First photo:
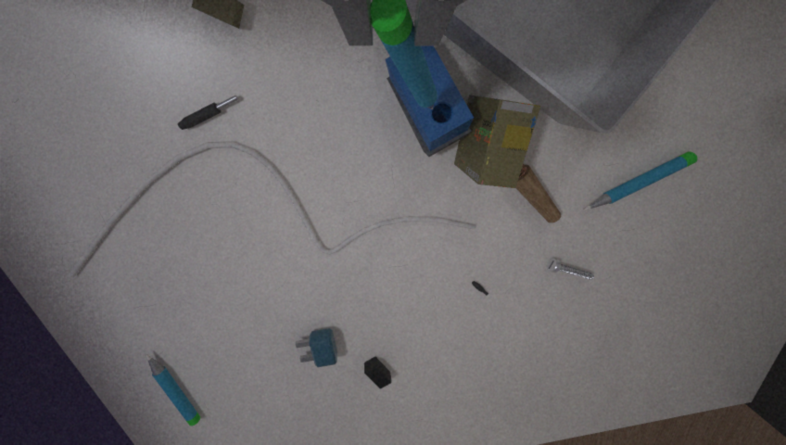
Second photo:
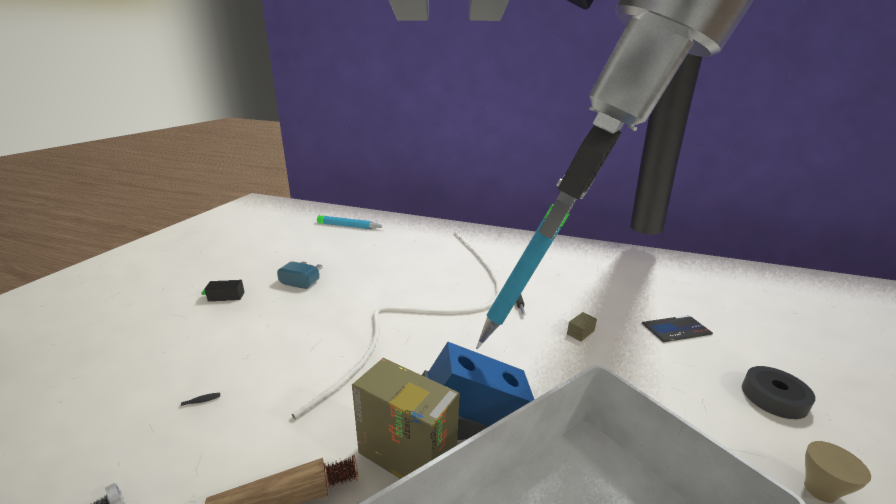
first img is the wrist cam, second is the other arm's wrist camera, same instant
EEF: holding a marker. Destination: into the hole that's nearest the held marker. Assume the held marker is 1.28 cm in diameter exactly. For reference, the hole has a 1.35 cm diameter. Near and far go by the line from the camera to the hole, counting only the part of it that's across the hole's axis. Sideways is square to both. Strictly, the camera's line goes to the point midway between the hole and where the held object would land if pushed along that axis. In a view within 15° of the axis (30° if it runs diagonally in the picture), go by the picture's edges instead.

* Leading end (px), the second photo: (476, 348)
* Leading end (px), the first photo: (431, 108)
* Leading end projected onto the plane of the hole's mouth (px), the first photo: (431, 112)
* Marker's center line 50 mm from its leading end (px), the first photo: (419, 80)

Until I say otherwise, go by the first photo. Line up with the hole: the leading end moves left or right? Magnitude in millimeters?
Right, 6.9 mm

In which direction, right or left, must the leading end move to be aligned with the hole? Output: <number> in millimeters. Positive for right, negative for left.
6.9
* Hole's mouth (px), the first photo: (441, 112)
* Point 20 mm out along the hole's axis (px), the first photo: (443, 102)
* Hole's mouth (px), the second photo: (467, 362)
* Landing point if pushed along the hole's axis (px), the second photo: (470, 358)
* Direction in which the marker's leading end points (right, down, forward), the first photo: [0.25, -0.07, 0.97]
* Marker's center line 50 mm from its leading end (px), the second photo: (512, 289)

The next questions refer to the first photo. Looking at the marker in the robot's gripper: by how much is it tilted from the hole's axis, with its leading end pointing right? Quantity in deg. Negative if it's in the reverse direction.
8

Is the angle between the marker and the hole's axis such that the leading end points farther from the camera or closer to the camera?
Farther
